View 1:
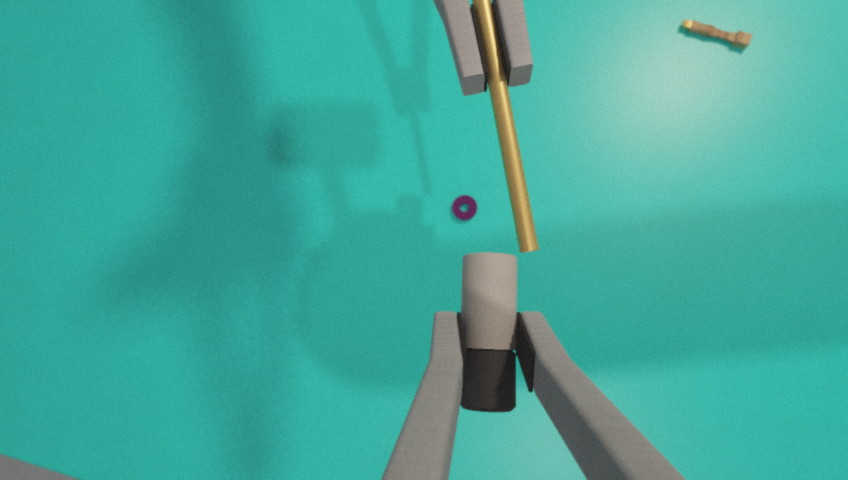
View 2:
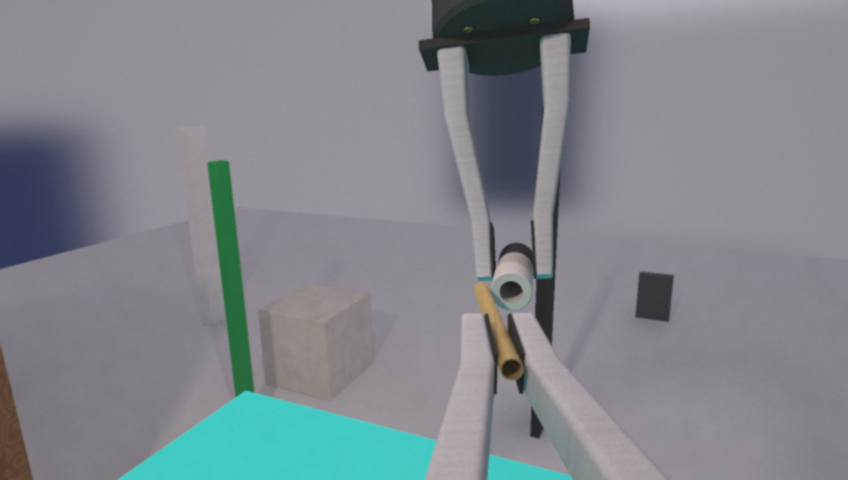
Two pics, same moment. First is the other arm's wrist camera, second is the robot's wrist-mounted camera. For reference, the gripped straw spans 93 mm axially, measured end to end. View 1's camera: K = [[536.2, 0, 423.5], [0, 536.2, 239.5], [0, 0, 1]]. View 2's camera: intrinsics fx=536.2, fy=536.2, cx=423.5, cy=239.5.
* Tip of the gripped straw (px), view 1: (529, 251)
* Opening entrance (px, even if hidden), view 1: (489, 256)
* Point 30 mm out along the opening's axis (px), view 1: (491, 173)
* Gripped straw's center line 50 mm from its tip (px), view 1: (502, 109)
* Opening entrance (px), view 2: (511, 292)
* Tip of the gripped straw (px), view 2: (480, 289)
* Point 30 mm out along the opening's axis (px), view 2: (506, 319)
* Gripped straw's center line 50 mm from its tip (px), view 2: (493, 322)
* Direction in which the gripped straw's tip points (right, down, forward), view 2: [0.01, -0.15, 0.99]
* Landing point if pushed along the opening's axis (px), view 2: (481, 287)
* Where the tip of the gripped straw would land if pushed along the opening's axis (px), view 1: (529, 257)
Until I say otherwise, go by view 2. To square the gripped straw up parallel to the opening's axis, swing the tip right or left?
Right
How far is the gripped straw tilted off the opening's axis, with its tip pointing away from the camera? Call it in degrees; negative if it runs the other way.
9
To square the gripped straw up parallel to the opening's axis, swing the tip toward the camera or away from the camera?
Toward
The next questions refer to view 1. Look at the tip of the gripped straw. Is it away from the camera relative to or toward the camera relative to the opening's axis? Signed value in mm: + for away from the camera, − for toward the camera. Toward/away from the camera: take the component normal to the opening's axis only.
0
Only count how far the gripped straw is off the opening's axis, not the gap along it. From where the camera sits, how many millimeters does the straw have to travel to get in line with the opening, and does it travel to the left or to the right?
13 mm, to the left
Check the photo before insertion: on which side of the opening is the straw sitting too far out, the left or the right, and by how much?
The right, 13 mm
